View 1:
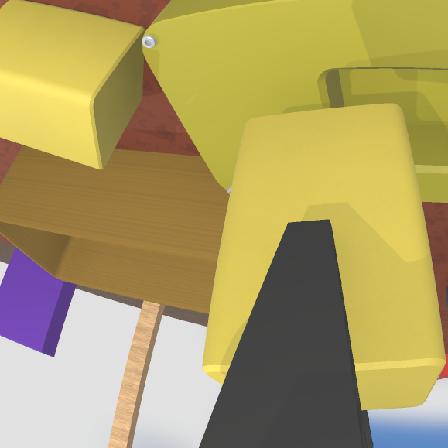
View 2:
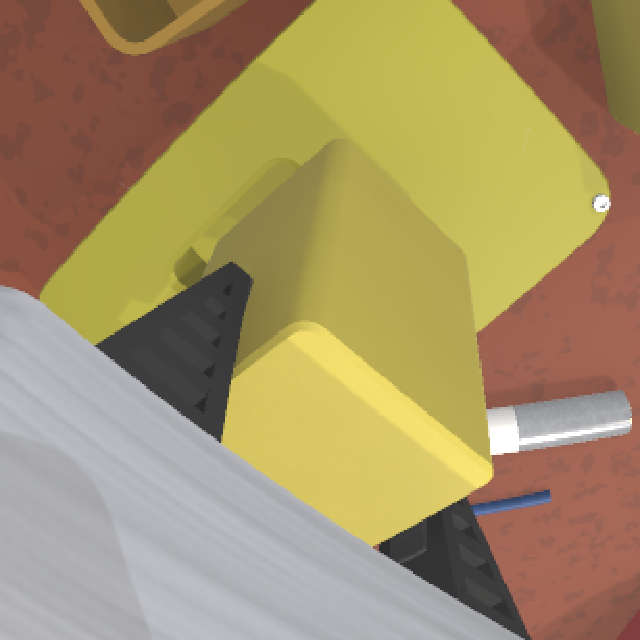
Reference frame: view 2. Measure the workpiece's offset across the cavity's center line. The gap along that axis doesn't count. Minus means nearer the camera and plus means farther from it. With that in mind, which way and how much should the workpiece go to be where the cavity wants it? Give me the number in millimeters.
+15 mm

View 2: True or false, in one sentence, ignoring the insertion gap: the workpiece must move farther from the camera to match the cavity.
True, it must move farther from the camera.

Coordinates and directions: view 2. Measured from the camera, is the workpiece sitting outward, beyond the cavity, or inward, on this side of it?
Inward

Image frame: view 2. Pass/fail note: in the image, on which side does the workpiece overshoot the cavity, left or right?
Right

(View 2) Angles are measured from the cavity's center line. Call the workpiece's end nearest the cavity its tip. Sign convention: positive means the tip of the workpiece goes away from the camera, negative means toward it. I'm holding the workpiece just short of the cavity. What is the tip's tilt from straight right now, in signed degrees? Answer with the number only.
-9.9

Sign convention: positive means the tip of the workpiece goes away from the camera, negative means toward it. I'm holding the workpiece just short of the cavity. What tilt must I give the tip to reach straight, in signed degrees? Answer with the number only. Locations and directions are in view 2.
9.9
